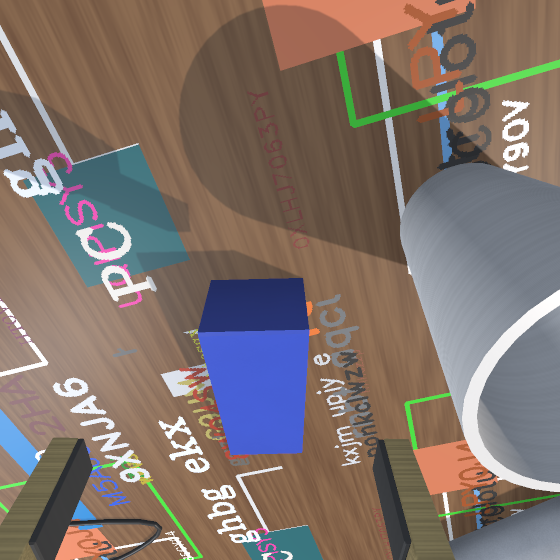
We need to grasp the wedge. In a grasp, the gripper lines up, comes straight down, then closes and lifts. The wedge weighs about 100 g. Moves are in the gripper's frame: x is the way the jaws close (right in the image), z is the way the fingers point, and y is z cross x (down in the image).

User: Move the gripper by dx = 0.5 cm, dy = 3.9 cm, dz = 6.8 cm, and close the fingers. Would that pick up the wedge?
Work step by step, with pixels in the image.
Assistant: Open fingertips: (171, 384) and (343, 385)
Their height above the table: 2.5 cm
Way in: clear.
The fingers overlap it by 0.5 cm from their tips.
Width at the pads: 4.2 cm
Once gripped, the pads press on it about 5° from head-on.
Weight: about 100 g
Center of mass: (260, 368), 0.1 cm horizontally from the middle of where it's gripped
The pads can hold that.
Answer: Yes

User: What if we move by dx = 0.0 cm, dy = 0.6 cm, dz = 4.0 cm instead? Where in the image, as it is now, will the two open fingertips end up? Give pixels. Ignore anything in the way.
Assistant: (133, 371) and (350, 372)

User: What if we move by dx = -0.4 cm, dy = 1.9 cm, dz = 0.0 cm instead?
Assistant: (87, 494) and (352, 494)

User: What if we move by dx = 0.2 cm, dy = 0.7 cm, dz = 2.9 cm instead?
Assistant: (130, 394) and (361, 396)
